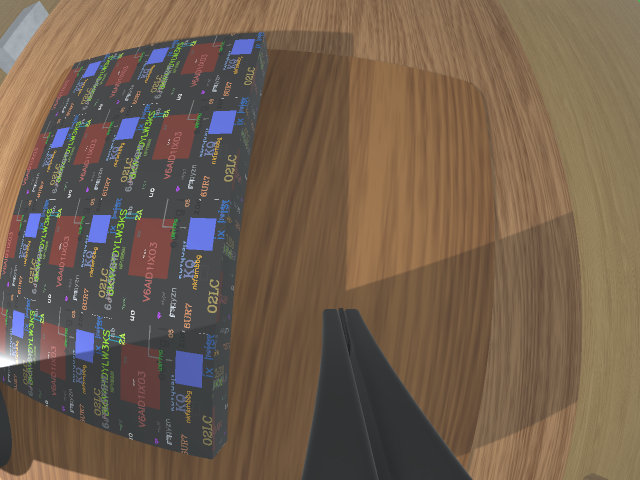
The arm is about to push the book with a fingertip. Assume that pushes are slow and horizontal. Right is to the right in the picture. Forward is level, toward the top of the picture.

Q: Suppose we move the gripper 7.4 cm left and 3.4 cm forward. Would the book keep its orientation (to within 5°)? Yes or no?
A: Yes
